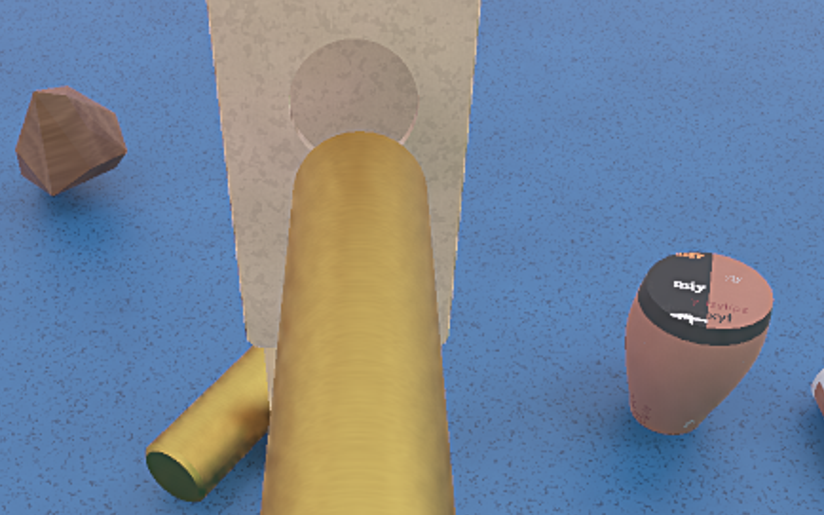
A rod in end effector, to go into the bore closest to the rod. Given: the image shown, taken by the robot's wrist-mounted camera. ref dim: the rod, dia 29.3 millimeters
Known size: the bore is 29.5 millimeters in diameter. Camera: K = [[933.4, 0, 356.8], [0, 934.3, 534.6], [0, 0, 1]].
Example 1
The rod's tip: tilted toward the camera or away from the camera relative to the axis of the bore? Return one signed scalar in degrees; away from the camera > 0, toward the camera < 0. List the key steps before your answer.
Tip at [360, 192]
50 mm back along its center line: [359, 331]
If it were straight, that would be at [360, 342]
The difference has a component of 10.9 px toward the camera
At about 4.27 px/mm, that's 10.9 / 4.27 = 2.6 mm
Its rear end leans asin(2.6 / 50) = 3° that way, so its tip points away from the camera
Final answer: 3

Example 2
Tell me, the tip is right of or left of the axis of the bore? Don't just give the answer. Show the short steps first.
Tip at [360, 192], bore at [353, 106]
Gap along the axis ≈ 22.4 mm
Pushed straight in, it lands at [359, 139]
Its miss has a component of 6.3 px right
Scale that way ≈ 4.33 px/mm
Offset = 6.3 / 4.33 = 1.5 mm
Final answer: Right

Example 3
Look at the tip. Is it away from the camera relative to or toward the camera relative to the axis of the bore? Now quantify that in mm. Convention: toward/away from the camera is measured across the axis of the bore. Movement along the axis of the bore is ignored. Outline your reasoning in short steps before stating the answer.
Tip at [360, 192], bore at [353, 106]
Gap along the axis ≈ 22.4 mm
Pushed straight in, it lands at [359, 139]
Its miss has a component of 33.7 px away from the camera
Scale that way ≈ 4.2 px/mm
Offset = 33.7 / 4.2 = 8.0 mm
Final answer: 8.0 mm away
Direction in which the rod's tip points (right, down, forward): [0.01, -0.75, 0.66]
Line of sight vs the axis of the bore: 27 deg
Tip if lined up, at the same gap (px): [353, 158]
